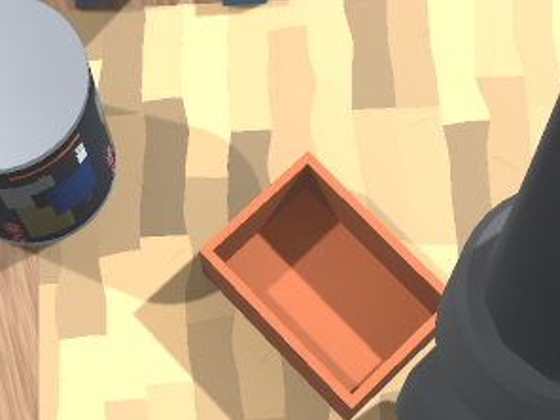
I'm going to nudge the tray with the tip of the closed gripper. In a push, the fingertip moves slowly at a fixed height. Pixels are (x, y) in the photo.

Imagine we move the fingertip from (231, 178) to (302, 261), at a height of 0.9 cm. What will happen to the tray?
It slides along with almost no turn.
